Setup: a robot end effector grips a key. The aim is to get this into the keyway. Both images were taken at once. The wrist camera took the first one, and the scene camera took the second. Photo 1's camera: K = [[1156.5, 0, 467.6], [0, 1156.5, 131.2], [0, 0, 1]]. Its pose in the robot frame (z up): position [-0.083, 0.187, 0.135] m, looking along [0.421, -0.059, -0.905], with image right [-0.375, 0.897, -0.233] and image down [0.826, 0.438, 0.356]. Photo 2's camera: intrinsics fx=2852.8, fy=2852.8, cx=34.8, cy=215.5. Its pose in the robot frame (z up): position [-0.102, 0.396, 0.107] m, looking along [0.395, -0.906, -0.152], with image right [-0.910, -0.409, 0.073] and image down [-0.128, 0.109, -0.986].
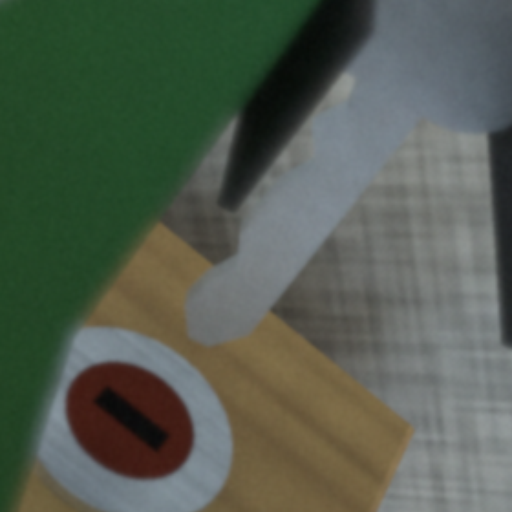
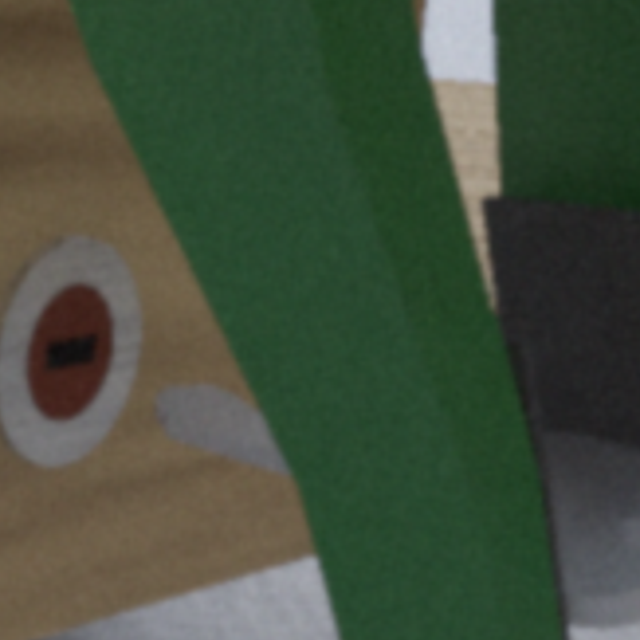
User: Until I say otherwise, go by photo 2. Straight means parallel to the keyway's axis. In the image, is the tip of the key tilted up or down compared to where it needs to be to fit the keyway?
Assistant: up

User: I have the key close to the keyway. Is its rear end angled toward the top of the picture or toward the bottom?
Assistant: Bottom

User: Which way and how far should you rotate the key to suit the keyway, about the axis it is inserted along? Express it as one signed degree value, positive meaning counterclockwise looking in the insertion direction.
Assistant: -20.7°

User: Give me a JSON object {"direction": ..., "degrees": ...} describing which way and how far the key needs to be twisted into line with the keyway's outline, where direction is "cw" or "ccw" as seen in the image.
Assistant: {"direction": "cw", "degrees": 20.7}

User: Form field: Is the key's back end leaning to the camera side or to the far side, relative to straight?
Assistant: The back end leans 2.1° to the far side.

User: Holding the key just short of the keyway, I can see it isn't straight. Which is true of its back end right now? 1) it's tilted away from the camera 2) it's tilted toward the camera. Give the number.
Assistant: 1

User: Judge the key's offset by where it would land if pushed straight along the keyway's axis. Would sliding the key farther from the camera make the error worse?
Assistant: Yes

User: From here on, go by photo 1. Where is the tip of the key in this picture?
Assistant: (199, 334)

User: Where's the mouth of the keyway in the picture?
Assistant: (131, 418)

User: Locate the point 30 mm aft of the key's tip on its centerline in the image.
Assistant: (389, 87)

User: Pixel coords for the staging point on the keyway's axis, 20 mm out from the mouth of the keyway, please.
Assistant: (244, 279)

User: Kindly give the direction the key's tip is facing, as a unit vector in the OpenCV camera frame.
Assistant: [-0.59, 0.72, 0.37]

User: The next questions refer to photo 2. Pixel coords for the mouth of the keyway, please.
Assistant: (70, 352)

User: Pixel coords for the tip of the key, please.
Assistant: (161, 402)

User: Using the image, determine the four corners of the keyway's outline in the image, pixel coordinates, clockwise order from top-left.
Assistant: (45, 342), (97, 333), (95, 362), (43, 372)

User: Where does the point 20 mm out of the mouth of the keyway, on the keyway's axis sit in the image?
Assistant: (254, 395)

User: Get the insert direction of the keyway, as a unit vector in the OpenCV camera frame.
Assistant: [-0.77, -0.15, 0.62]

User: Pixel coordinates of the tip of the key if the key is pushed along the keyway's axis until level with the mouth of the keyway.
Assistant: (69, 379)

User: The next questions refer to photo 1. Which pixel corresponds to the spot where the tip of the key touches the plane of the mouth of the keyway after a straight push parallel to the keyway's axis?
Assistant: (144, 402)
